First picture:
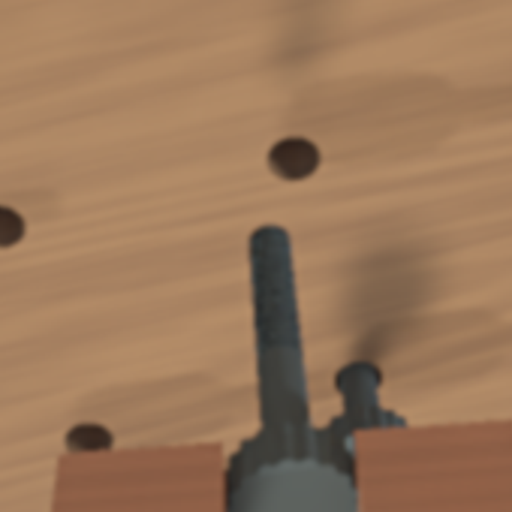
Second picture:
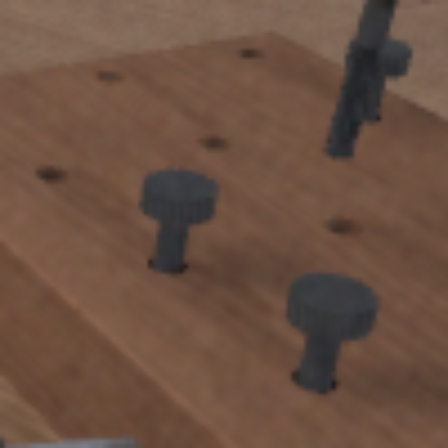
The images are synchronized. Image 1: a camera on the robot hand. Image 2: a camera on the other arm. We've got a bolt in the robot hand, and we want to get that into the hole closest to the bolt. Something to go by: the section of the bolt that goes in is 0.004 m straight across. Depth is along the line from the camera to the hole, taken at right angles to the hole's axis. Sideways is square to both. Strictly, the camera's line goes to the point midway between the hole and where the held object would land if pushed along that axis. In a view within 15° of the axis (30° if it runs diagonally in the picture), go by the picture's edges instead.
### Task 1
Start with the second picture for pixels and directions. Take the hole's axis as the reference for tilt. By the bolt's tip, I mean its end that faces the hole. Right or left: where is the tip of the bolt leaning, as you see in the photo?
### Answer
left

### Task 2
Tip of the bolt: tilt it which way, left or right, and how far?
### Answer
2.8° to the right

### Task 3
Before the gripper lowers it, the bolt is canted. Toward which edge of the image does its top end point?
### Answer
Right

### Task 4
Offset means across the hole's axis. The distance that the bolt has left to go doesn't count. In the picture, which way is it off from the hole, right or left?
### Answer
left

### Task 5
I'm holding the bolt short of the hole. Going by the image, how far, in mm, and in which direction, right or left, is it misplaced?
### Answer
3 mm, left

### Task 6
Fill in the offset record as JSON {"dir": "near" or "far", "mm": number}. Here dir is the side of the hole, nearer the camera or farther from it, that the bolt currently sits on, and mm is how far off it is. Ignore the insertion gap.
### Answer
{"dir": "far", "mm": 1}

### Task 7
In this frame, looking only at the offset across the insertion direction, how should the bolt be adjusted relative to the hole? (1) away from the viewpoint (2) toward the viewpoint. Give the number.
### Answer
2
